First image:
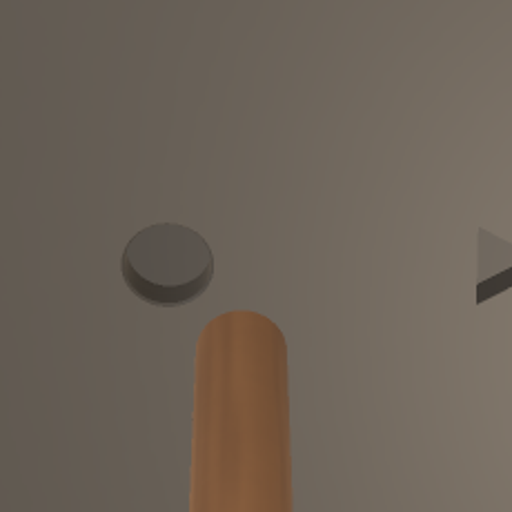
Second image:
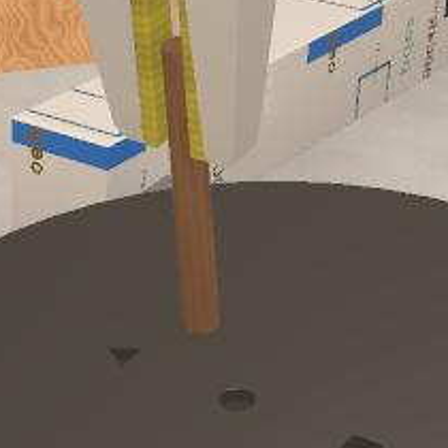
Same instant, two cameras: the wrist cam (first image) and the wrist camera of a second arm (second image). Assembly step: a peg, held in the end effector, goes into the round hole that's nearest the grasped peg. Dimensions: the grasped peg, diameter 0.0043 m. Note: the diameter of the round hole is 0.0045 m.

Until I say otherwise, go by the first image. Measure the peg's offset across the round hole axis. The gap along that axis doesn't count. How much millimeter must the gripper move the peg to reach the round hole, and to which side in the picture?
3.8 mm to the left

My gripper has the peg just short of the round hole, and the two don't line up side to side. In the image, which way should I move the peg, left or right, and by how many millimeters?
Left, 3.8 mm

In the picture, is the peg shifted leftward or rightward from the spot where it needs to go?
It's shifted rightward.

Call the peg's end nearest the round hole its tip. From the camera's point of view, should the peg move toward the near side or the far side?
Toward the far side.

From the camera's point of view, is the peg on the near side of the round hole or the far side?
The near side.

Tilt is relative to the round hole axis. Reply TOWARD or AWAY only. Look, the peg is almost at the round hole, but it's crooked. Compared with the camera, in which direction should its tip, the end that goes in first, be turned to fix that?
TOWARD
